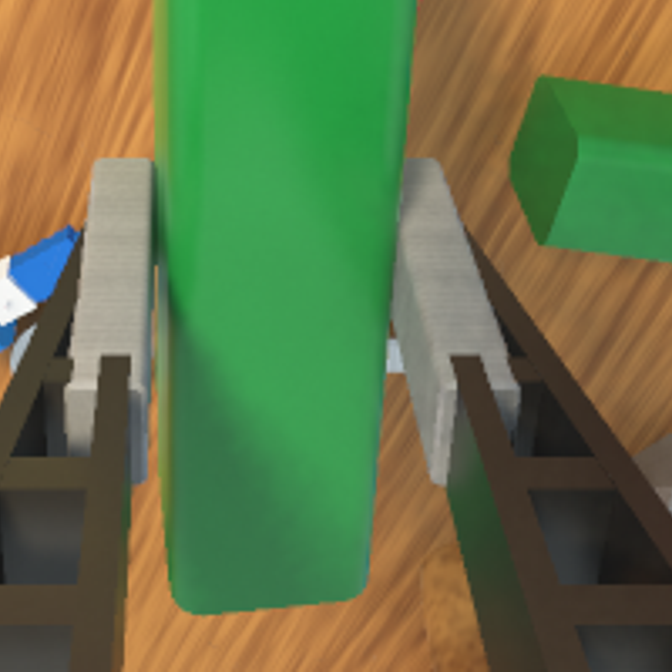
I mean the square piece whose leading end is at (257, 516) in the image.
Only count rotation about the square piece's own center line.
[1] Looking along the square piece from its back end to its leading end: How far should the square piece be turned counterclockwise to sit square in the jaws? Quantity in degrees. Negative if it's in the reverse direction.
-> -6
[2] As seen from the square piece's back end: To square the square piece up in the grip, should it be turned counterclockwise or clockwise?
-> clockwise
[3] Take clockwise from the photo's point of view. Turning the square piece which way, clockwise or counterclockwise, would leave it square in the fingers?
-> clockwise
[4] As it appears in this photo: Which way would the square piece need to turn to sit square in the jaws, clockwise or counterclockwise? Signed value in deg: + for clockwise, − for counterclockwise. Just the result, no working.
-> 6
